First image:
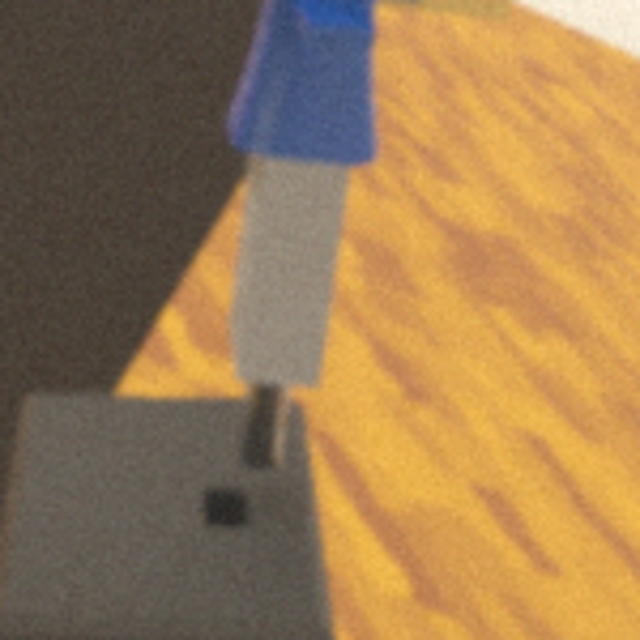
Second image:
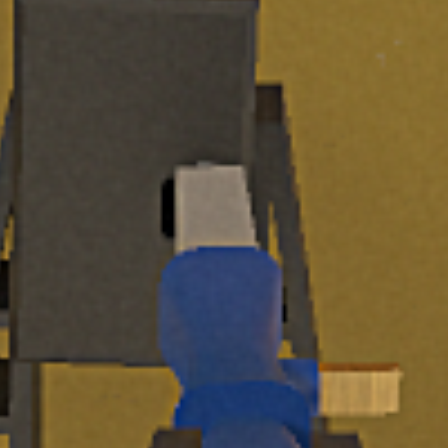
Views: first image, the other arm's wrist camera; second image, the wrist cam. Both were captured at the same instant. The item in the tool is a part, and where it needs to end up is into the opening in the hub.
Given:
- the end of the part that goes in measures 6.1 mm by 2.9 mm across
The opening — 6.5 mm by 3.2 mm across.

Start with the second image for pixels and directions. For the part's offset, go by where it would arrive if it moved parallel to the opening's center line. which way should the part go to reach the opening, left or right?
left

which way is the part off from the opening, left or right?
right

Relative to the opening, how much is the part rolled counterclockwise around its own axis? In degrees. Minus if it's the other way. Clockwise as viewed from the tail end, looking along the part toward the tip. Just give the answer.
1

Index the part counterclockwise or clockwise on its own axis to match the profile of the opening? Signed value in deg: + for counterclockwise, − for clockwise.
-1

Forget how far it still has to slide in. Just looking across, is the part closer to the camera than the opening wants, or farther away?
closer
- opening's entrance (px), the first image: [225, 506]
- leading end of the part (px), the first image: [258, 453]
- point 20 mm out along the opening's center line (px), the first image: [232, 254]
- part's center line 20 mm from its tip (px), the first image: [292, 204]
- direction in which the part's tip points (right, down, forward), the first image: [-0.11, 0.95, 0.29]
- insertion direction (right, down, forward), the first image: [-0.02, 0.96, 0.29]
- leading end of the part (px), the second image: [203, 189]
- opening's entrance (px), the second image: [177, 209]
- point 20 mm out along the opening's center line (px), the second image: [167, 306]
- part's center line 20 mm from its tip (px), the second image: [217, 284]
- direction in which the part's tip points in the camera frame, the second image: [-0.09, -0.24, 0.97]
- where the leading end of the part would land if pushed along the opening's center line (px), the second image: [204, 177]
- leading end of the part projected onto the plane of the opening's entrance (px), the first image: [257, 486]
